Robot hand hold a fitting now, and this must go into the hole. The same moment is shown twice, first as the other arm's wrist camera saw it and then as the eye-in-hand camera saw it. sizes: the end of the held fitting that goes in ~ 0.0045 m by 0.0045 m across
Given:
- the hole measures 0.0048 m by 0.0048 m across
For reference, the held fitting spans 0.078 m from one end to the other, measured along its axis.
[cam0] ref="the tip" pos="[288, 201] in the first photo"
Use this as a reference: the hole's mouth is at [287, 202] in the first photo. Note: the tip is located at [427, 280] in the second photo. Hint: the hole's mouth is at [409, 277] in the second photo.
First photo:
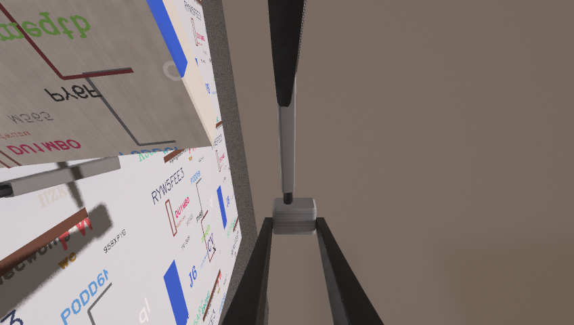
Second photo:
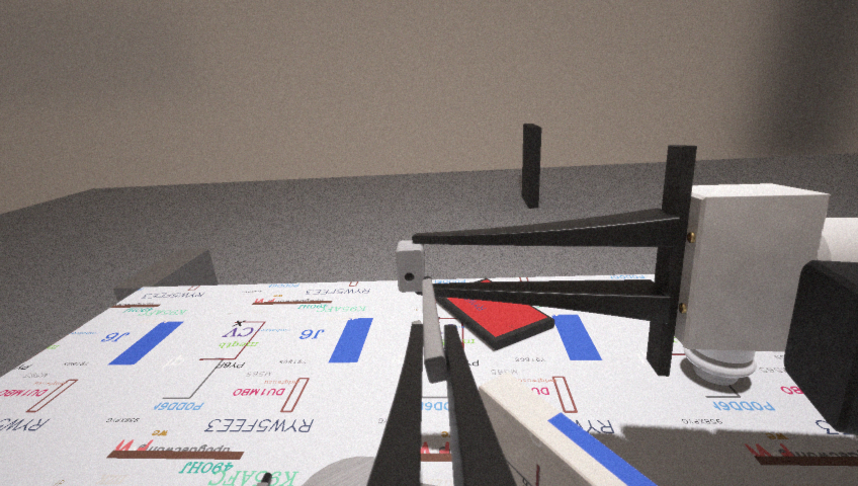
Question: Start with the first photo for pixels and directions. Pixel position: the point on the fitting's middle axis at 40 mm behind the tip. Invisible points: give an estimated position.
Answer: [286, 127]
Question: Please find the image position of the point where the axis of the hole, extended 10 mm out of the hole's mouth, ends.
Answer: [287, 185]
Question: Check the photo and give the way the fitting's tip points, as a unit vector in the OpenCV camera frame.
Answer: [0.02, 0.92, 0.39]
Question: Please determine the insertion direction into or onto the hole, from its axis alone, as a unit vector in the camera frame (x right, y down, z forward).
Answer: [0.00, 0.93, 0.36]
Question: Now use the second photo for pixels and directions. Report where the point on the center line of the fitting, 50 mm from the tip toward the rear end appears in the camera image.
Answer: [432, 327]
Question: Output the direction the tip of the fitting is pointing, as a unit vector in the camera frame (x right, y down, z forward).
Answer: [-0.04, -0.27, 0.96]
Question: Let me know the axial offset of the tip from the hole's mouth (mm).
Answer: 5.3 mm
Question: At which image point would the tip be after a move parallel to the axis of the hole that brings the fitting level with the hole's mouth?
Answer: [427, 276]
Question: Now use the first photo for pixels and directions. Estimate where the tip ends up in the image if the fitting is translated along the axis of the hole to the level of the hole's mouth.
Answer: [288, 210]
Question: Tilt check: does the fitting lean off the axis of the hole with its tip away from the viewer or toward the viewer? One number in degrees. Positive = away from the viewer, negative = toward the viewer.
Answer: +2.0
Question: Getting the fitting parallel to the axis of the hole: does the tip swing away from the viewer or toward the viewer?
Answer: Toward
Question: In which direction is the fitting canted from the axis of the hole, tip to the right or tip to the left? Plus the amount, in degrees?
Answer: Right, 1.0 degrees
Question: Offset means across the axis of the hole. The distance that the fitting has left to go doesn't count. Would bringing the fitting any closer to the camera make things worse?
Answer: Yes
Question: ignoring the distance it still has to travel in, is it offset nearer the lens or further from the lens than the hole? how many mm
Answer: nearer the lens, 9.1 mm
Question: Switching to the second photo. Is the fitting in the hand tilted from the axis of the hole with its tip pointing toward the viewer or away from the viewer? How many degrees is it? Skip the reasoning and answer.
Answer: Toward, 0.8 degrees
